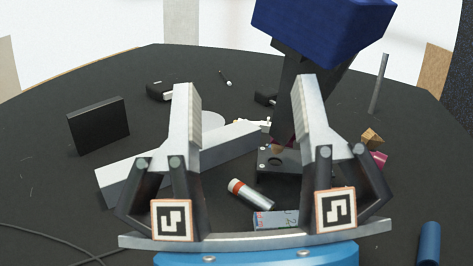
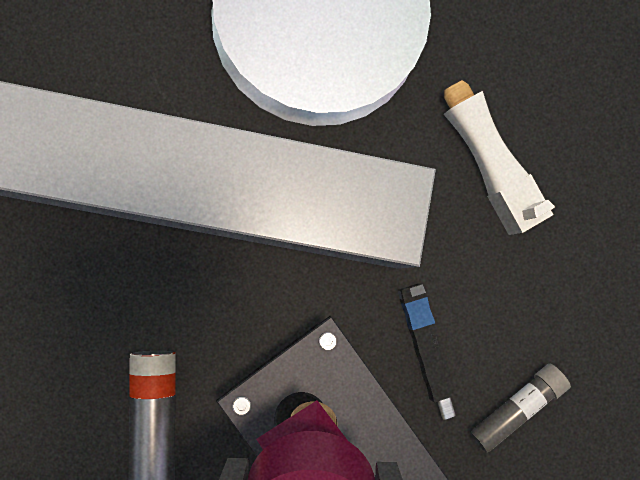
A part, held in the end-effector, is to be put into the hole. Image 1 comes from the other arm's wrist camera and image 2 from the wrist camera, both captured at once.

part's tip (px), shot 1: (275, 152)
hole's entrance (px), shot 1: (275, 161)
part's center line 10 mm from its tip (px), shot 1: (278, 146)
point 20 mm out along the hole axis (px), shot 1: (278, 145)
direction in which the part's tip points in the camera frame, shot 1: [-0.18, 0.66, 0.73]
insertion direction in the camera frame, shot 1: [-0.05, 0.86, 0.51]
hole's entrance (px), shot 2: (301, 419)
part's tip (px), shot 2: (313, 411)
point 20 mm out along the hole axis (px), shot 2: (307, 433)
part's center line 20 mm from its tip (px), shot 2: (312, 448)
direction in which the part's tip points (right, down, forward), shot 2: [0.00, -0.24, 0.97]
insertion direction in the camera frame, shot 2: [-0.12, 0.06, 0.99]
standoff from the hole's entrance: 8.8 mm
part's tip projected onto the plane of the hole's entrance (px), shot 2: (310, 406)
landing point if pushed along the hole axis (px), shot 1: (274, 158)
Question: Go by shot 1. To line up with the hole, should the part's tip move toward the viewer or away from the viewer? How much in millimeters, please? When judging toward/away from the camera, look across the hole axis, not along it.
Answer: 4.3 mm toward
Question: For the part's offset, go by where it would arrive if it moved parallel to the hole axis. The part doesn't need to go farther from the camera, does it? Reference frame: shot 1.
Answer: No, it doesn't.
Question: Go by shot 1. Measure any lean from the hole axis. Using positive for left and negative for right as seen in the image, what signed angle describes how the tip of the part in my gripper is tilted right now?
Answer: 11°
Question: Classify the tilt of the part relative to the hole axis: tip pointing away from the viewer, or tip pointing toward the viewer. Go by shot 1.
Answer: away
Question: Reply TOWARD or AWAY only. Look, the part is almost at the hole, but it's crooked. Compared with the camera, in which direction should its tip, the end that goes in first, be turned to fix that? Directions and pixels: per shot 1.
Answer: TOWARD
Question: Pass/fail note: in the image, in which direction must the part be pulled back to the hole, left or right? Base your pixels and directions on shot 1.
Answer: Right
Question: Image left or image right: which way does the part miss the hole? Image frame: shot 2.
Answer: Image right
